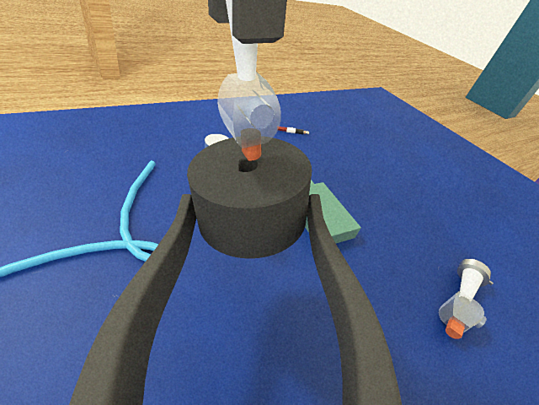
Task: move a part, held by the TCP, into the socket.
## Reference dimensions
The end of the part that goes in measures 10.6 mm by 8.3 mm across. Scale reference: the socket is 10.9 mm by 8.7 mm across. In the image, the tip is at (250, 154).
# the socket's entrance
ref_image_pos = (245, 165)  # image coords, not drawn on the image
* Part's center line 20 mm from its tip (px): (248, 116)
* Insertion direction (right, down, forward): [0.00, 0.75, 0.66]
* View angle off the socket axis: 56 degrees
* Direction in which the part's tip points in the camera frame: [0.00, 0.74, 0.67]
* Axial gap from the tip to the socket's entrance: 4.1 mm
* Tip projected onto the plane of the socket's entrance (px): (251, 161)
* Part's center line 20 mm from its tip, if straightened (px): (248, 116)
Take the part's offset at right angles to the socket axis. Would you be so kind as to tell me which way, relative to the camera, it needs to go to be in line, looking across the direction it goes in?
Toward the camera
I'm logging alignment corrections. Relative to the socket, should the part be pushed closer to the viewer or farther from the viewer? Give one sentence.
It should be pushed closer to the viewer.
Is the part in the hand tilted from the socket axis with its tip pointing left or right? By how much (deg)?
0 degrees
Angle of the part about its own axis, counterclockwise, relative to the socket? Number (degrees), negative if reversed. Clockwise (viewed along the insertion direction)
+24
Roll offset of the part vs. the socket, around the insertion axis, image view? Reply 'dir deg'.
ccw 24
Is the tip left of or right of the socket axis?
Right
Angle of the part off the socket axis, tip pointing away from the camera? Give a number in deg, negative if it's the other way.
+1
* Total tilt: 1 degree
